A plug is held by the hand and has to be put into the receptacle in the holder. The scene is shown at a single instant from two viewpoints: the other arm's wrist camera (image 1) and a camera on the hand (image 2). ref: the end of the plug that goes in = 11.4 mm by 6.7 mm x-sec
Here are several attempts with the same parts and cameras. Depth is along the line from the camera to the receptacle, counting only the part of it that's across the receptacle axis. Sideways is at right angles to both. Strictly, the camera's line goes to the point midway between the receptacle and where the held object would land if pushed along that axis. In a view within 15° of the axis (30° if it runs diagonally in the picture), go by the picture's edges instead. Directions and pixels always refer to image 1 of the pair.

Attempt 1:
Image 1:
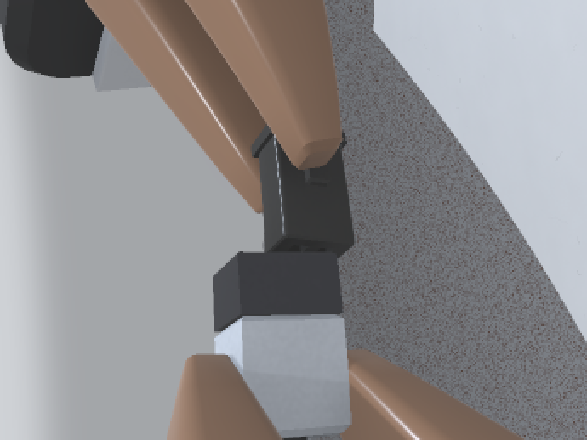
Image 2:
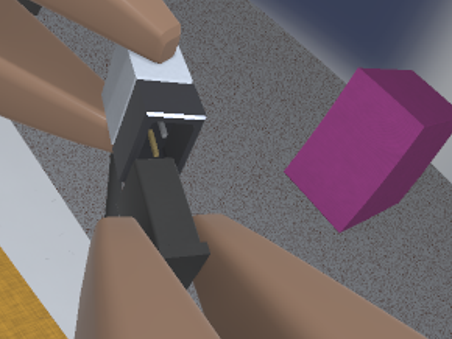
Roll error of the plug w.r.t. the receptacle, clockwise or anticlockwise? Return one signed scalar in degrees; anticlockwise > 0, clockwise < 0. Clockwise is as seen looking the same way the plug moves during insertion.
3

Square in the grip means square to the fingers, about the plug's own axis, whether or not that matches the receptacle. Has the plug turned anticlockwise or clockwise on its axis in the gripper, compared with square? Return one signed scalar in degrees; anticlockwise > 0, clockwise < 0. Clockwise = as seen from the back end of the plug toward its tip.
3

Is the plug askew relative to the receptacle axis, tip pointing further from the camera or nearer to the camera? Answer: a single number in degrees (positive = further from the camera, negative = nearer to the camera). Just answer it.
-6
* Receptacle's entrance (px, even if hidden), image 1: [273, 263]
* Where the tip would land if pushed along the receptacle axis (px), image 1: [311, 260]
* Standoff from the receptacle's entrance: 1 mm

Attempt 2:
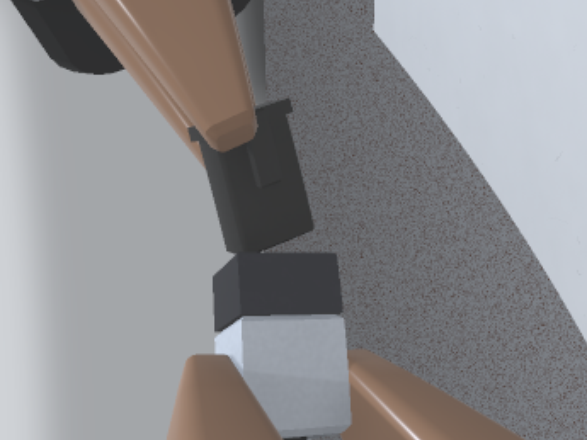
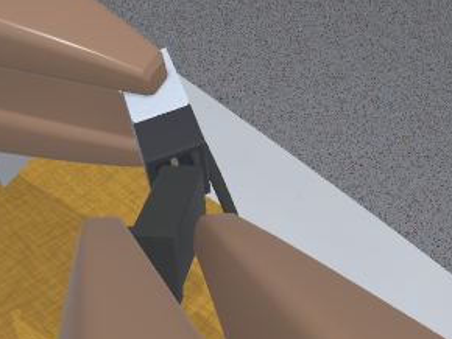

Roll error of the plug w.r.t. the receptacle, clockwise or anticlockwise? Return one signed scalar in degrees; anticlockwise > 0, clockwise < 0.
0

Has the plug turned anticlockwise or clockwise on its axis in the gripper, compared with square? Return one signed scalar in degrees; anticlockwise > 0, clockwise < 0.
26

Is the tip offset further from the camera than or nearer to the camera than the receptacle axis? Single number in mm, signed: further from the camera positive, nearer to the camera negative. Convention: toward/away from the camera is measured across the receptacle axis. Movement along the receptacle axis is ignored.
0

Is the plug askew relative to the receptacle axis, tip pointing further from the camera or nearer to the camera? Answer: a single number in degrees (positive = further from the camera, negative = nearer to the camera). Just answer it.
33
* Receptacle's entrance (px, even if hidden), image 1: [273, 263]
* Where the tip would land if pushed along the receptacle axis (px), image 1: [272, 263]
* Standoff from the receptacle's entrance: 3 mm

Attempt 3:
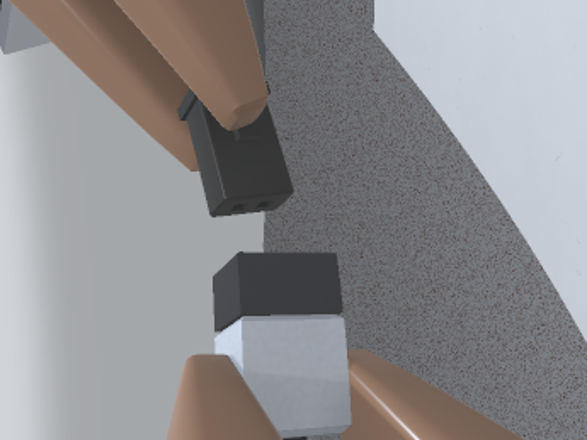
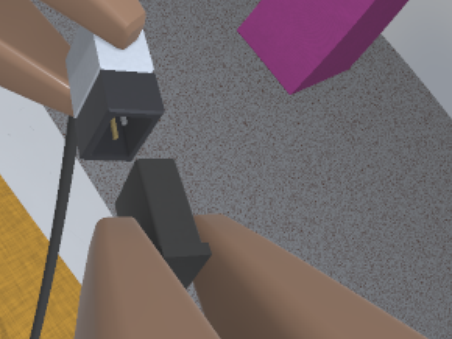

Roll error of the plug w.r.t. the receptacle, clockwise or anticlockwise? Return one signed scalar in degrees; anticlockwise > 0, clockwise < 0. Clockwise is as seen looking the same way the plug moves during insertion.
2

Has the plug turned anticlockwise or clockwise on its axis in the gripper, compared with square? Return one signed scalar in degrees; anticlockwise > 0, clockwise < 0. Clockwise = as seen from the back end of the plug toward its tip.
0

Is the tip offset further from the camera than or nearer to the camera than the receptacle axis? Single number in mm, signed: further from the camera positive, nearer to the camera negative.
1

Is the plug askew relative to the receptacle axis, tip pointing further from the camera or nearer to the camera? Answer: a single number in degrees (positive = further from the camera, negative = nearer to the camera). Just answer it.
4
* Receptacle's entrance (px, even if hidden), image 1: [273, 263]
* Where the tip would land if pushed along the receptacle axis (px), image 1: [258, 267]
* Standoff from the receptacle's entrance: 9 mm

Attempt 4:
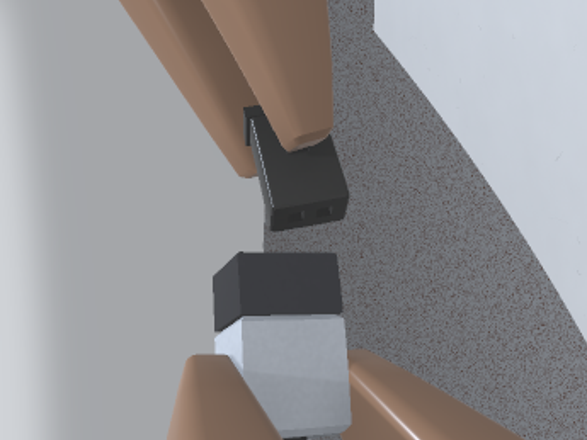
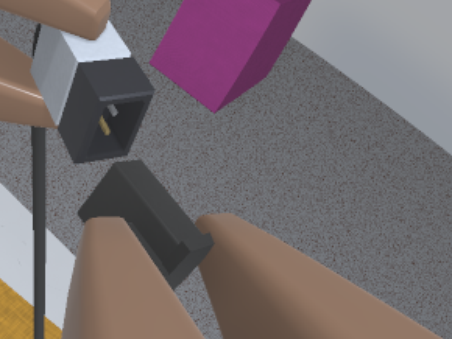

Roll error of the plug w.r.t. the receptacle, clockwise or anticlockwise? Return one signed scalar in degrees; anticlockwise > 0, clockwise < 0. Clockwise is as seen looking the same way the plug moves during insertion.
-19

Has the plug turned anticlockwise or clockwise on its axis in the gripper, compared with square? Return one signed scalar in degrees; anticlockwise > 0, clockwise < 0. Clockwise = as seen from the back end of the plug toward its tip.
-19

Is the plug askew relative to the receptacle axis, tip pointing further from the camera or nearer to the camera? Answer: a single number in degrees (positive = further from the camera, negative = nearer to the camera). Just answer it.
-10
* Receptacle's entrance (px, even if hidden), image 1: [273, 263]
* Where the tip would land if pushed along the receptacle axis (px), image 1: [315, 258]
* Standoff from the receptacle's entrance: 6 mm

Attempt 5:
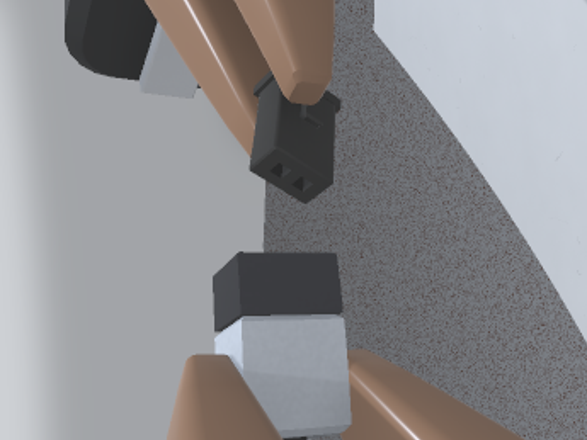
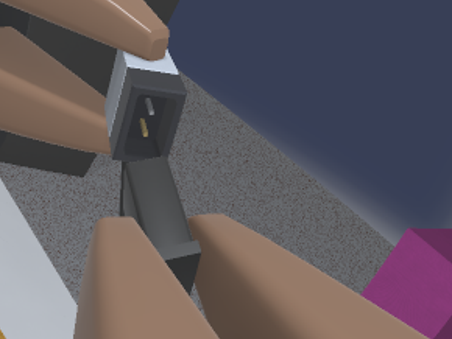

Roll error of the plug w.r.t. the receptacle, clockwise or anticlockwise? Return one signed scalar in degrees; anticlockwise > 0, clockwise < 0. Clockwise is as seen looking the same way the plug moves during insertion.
17

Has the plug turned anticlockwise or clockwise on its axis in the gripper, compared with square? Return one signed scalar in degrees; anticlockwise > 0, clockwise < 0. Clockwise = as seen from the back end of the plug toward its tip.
17

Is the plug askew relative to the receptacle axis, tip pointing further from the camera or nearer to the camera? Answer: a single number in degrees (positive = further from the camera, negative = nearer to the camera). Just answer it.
-19
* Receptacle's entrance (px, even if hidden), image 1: [273, 263]
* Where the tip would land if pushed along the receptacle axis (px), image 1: [301, 260]
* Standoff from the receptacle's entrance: 12 mm
